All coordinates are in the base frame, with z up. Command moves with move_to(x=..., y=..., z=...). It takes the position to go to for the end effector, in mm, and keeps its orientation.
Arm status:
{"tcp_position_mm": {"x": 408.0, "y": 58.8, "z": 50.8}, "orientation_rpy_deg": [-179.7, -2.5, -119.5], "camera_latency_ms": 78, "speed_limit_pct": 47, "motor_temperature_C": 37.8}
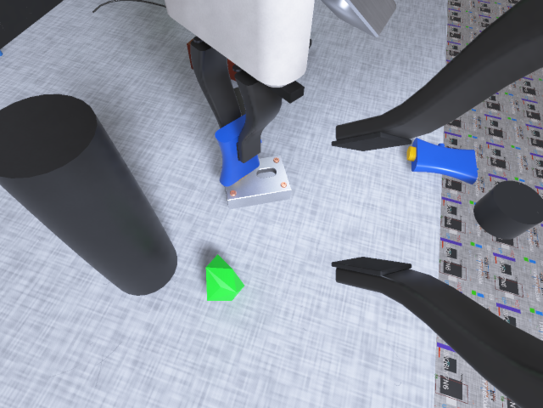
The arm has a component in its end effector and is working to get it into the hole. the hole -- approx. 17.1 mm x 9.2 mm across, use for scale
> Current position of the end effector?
{"x": 408.0, "y": 58.8, "z": 50.8}
